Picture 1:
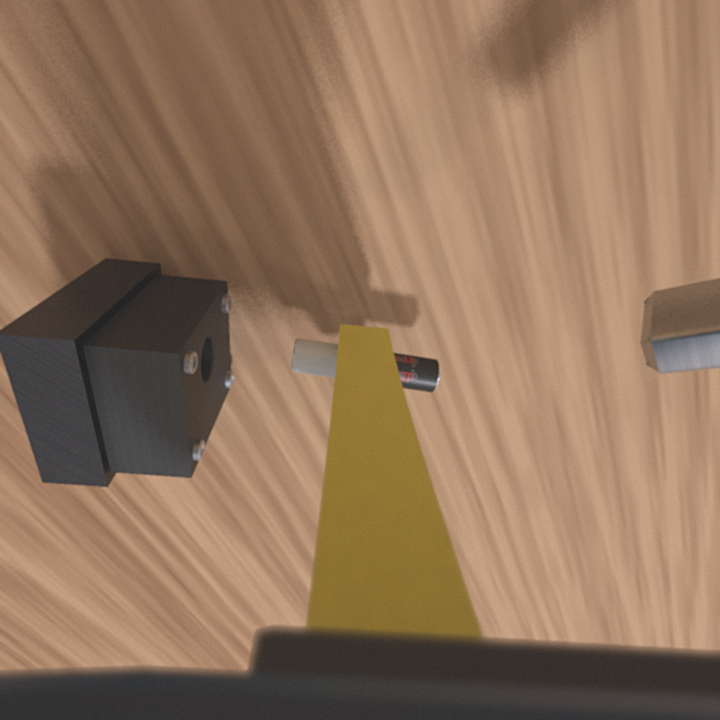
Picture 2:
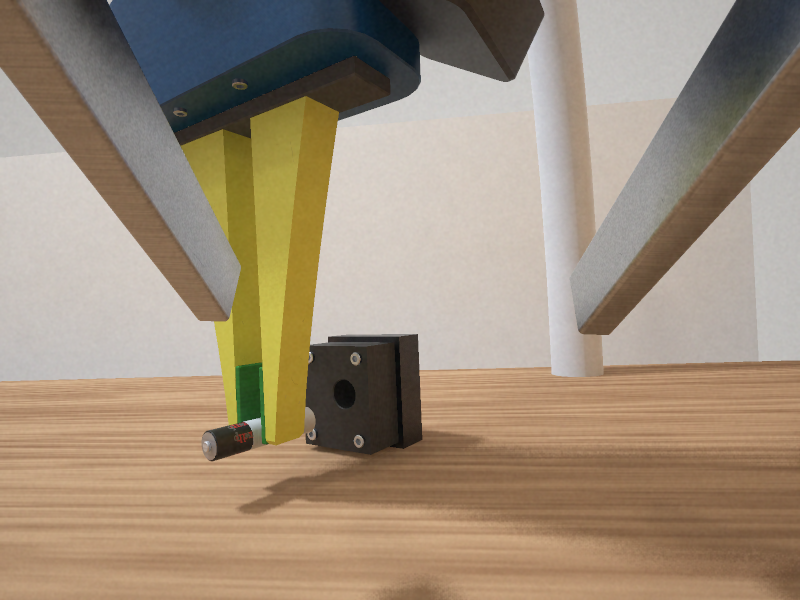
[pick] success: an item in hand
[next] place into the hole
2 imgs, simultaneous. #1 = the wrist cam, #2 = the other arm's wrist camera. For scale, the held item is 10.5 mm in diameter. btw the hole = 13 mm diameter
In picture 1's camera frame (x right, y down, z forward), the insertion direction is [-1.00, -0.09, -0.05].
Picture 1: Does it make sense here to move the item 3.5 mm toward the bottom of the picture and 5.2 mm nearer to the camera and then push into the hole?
No. Swing the item's back end 4° toward the top of the picture and 2° nearer to the camera, pivoting on its tip. Then make that move, and guide it straight in.
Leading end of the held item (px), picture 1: (293, 354)
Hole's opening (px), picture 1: (208, 359)
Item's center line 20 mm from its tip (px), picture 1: (358, 364)
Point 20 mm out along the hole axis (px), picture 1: (277, 364)
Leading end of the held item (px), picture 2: (307, 419)
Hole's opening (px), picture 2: (343, 394)
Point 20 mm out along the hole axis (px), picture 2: (312, 402)
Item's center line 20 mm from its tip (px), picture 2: (267, 430)
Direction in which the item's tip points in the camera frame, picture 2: [0.62, -0.02, 0.78]
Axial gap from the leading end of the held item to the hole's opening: 23.8 mm
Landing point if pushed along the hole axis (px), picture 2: (344, 408)
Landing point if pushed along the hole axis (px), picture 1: (213, 347)
